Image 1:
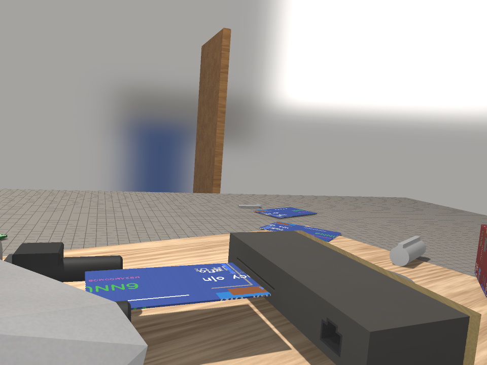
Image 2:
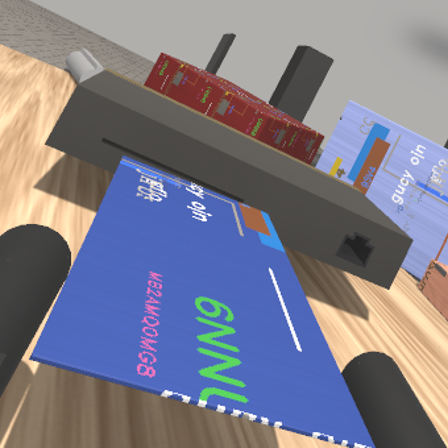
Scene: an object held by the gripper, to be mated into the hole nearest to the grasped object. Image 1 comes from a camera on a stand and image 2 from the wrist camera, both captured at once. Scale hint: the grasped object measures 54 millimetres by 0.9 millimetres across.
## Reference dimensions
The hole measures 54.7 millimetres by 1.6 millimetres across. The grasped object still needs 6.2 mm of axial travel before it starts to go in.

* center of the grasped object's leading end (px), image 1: (249, 277)
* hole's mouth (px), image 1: (253, 272)
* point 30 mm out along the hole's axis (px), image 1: (205, 275)
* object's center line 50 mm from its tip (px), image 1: (160, 284)
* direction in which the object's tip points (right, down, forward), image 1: [0.92, 0.02, 0.39]
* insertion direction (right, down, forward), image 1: [0.92, 0.03, 0.39]
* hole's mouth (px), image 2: (175, 172)
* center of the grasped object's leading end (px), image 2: (197, 186)
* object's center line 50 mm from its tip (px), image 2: (206, 268)
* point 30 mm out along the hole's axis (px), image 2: (173, 207)
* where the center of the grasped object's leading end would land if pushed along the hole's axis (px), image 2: (197, 180)
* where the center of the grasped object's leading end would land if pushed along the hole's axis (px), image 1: (259, 276)

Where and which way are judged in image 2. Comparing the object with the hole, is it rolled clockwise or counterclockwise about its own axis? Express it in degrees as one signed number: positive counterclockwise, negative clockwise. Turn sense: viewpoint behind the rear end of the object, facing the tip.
1

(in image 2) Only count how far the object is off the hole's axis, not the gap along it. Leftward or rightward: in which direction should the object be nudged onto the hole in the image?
Leftward

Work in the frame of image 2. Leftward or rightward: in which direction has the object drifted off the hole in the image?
Rightward

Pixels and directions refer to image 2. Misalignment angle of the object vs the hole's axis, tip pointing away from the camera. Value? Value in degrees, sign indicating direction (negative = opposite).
0

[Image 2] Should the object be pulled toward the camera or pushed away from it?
pulled

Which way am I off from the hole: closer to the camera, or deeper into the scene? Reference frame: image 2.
Deeper into the scene.

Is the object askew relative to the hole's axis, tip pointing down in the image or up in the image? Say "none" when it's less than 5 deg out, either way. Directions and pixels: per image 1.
none
